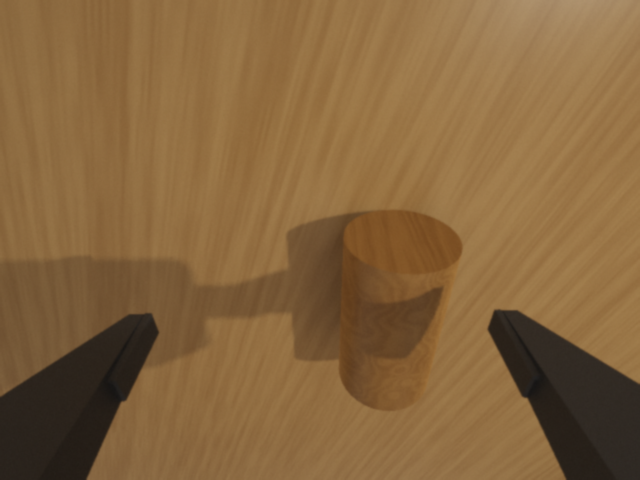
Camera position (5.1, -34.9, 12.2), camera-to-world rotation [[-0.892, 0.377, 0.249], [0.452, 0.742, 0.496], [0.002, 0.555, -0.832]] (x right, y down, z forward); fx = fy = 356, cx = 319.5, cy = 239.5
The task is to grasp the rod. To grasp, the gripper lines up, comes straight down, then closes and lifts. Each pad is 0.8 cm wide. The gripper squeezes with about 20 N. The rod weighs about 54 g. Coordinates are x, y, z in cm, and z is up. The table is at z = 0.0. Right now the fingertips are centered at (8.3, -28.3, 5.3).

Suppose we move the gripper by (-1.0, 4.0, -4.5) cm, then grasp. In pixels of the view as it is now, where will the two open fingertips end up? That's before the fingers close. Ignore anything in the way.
(276, 294) and (491, 292)

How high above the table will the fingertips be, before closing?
0.8 cm

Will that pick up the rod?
Yes

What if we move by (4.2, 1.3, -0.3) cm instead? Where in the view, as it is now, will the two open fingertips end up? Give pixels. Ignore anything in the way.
(89, 379) and (367, 377)

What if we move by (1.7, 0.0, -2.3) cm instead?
(144, 287) and (413, 284)

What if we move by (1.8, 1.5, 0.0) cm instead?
(144, 371) and (441, 368)
